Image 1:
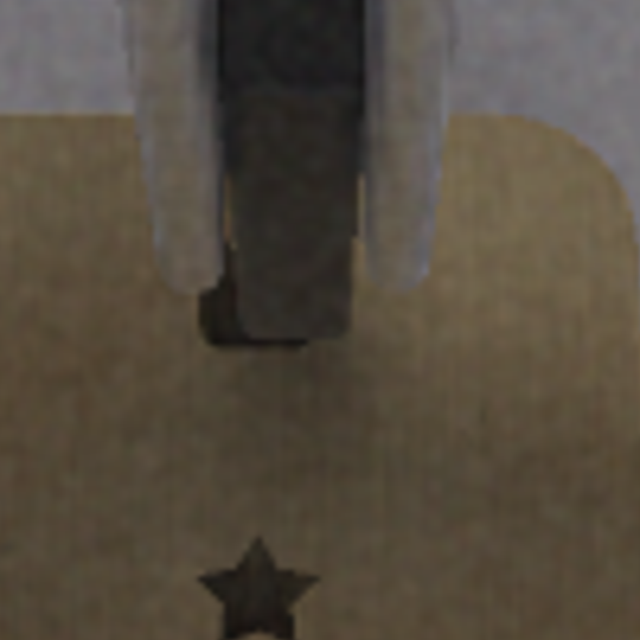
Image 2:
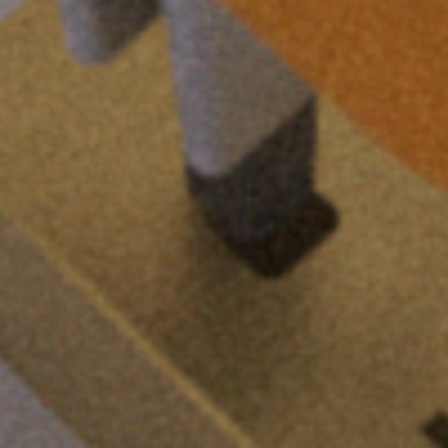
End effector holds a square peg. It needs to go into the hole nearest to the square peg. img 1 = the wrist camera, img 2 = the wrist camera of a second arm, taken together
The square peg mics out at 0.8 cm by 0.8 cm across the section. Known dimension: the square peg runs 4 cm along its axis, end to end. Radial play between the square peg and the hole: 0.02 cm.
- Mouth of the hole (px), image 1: (258, 293)
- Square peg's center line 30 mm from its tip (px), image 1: (291, 104)
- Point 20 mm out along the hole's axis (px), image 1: (251, 180)
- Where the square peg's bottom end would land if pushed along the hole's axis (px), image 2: (250, 194)
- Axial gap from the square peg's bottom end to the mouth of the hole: 1 mm
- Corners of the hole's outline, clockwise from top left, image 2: (194, 215), (274, 149), (350, 220), (270, 287)
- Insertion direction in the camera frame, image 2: [0.00, 0.42, 0.91]
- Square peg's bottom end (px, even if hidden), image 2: (250, 186)
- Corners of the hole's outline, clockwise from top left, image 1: (200, 238), (316, 238), (317, 348), (198, 348)
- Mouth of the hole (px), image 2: (272, 218)
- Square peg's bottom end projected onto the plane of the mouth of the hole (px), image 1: (295, 295)
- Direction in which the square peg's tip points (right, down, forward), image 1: [-0.05, 0.50, 0.86]
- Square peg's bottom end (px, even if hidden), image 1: (294, 288)
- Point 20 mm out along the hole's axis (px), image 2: (273, 90)
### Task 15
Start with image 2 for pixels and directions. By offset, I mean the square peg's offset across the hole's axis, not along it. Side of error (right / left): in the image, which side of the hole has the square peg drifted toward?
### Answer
Left
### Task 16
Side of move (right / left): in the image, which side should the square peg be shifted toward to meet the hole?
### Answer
Right
